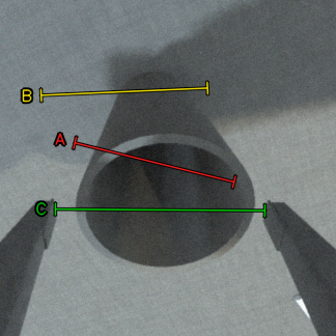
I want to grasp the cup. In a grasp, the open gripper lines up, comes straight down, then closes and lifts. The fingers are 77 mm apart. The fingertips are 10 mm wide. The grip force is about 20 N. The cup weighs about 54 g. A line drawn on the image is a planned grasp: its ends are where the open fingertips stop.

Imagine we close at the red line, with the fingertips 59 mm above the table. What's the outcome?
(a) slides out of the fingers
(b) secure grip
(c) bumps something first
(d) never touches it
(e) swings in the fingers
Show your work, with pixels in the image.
Open fingertips: (74, 142) and (234, 182)
Way in: clear.
The fingers overlap it by 31 mm from their tips.
Width at the pads: 63 mm
Once gripped, the pads press on it head-on.
Weight: about 54 g
Center of mass: (157, 144), 1 mm horizontally from the middle of where it's gripped
The pads can hold that.
Answer: b
